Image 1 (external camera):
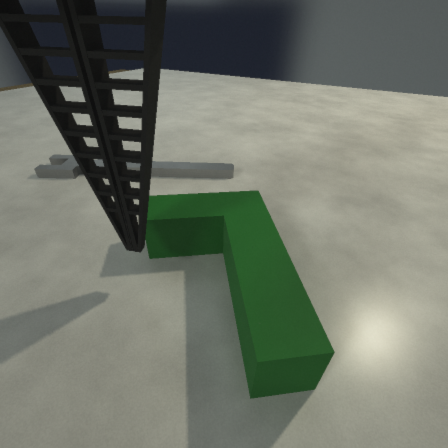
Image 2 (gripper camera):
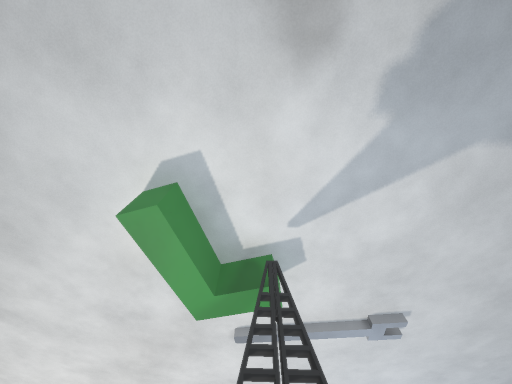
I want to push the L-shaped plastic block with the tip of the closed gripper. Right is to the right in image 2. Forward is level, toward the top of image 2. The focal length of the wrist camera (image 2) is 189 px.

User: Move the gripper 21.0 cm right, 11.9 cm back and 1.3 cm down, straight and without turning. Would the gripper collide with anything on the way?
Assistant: No

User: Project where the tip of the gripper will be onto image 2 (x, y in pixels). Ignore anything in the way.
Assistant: (455, 330)
